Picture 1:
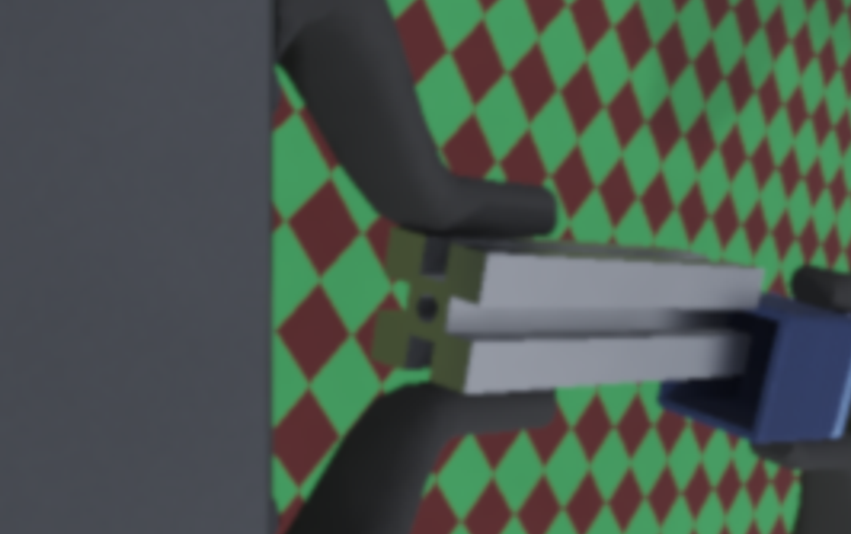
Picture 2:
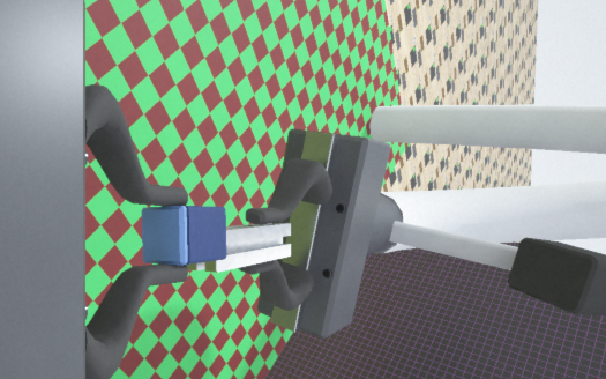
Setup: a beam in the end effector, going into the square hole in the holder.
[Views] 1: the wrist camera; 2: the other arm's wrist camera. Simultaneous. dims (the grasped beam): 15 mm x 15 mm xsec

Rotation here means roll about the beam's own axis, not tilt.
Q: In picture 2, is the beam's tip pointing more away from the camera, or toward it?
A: toward
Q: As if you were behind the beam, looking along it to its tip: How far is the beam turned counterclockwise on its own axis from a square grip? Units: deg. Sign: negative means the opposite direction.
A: -13
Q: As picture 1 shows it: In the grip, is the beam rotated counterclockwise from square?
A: no
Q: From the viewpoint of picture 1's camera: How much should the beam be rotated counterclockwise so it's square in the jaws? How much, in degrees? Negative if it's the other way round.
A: 13
